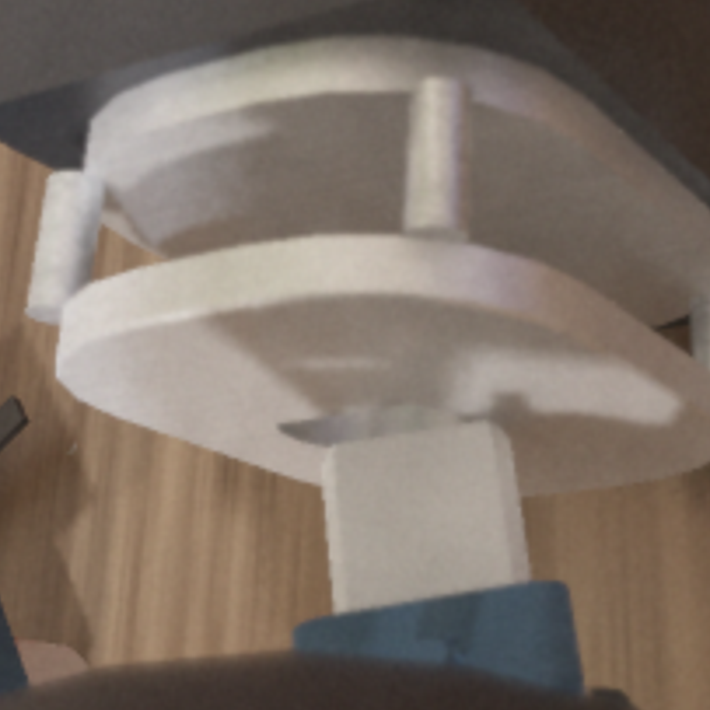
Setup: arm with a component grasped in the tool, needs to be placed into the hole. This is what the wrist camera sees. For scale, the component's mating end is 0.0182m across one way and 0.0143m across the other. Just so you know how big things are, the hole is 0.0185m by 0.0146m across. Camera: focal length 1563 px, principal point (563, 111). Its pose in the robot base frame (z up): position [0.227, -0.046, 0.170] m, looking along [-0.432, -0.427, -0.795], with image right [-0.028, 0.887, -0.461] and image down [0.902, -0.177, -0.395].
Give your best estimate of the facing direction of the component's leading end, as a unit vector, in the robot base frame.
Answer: [-0.98, -0.22, 0.00]

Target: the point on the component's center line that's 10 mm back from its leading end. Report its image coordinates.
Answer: (428, 552)

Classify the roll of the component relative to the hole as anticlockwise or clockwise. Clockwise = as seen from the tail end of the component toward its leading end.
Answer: clockwise

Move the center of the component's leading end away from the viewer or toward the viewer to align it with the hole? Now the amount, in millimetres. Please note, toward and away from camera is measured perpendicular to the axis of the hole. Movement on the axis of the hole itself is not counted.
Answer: 1.1 mm toward

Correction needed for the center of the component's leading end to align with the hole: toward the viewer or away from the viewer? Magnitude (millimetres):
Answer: 1.1 mm toward

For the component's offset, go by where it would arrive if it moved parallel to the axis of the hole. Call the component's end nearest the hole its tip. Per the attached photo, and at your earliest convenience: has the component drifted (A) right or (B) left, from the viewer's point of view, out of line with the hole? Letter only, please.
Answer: A

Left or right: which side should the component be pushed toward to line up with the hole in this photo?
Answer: left

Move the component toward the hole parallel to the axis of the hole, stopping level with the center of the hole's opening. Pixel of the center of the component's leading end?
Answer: (416, 431)

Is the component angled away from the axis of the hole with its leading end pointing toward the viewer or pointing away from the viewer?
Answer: away

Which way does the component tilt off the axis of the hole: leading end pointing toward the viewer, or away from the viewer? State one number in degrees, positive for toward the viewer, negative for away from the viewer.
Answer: -6.2

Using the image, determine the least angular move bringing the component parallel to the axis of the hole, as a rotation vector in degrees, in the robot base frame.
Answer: [0, 0, -11]

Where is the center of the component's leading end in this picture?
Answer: (415, 449)

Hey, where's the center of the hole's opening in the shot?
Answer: (372, 427)

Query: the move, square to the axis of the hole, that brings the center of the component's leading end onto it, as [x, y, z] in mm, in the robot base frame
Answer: [0.1, -2.9, 3.2]

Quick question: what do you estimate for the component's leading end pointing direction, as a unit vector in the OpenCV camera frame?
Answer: [-0.16, -0.84, 0.52]

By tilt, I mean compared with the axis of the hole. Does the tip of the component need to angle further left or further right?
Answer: Further right

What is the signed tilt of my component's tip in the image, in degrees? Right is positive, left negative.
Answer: -8.8°

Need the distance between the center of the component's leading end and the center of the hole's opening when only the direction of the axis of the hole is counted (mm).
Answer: 1.8
